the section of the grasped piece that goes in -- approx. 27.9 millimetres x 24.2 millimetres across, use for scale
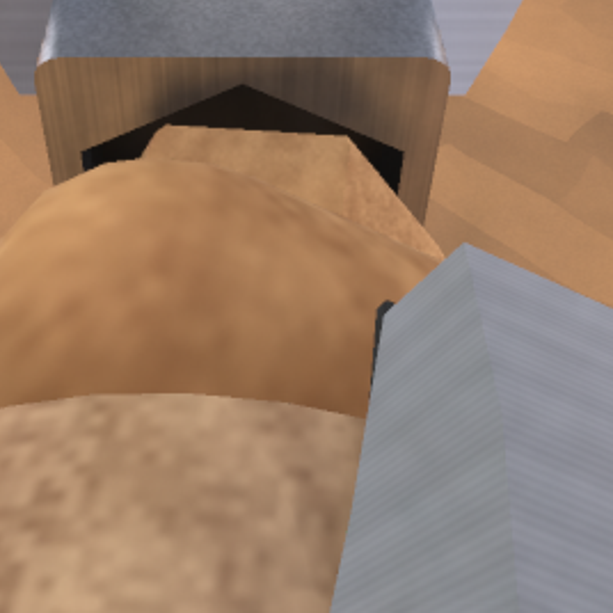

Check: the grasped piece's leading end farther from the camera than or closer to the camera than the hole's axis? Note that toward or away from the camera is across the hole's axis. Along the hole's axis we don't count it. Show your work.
Tip at (267,231), hole at (242,212)
Gap along the axis ≈ 3.3 mm
Pushed straight in, it lands at (267,199)
Its miss has a component of 12.6 px closer to the camera
Scale that way ≈ 7.86 px/mm
Offset = 12.6 / 7.86 = 1.6 mm
=> closer

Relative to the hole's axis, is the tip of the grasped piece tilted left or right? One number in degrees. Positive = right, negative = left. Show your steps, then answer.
Tip at (267,231)
20 mm back along its center line: (218,488)
If it were straight, that would be at (274,491)
The difference has a component of 56.4 px left
At about 15.9 px/mm, that's 56.4 / 15.9 = 3.5 mm
Its tail end leans asin(3.5 / 20) = 10° that way, so its tip points right
=> 10
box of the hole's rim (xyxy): [82, 92, 402, 308]
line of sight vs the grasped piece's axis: 53 deg
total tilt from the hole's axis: 10 deg
